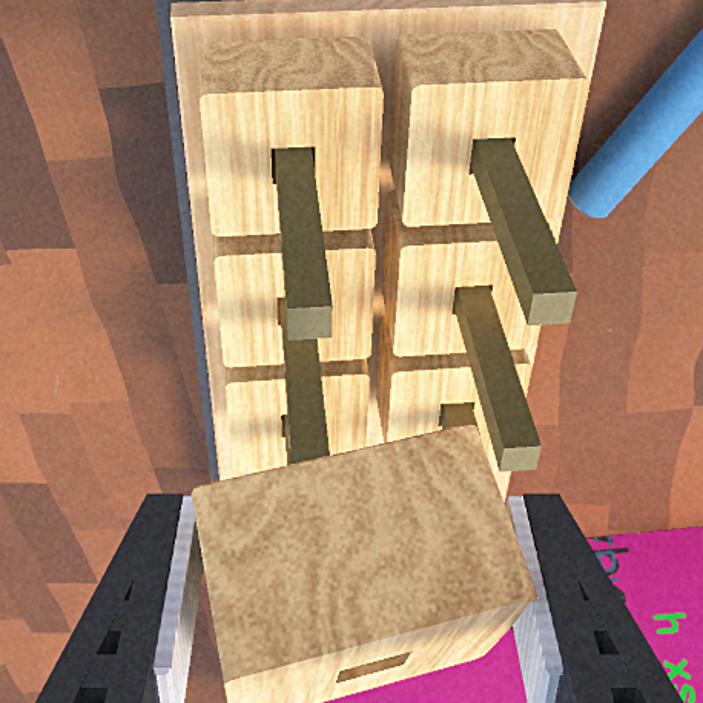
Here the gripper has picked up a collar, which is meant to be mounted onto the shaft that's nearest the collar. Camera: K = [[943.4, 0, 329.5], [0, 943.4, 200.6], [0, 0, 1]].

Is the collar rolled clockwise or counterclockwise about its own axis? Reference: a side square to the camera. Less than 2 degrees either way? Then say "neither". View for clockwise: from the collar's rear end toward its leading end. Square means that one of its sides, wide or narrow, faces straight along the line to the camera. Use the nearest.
Clockwise
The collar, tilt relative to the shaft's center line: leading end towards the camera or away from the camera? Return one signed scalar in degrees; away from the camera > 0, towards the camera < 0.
-17
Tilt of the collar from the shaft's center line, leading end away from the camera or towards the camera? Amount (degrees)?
Towards, 17 degrees
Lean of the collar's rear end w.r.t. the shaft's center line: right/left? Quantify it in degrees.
Right, 8 degrees
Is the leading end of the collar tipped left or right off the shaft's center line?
Left
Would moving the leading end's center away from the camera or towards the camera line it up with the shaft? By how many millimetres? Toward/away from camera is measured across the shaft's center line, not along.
Away, 2.7 mm
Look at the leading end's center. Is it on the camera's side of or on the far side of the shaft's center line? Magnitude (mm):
Camera's side, 2.7 mm
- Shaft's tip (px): (310, 323)
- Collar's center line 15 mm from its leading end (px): (362, 626)
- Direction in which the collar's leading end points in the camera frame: [-0.25, -0.79, 0.55]
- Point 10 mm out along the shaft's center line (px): (315, 372)
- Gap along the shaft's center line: 33.7 mm
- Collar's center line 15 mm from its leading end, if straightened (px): (342, 615)
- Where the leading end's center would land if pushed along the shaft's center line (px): (309, 311)
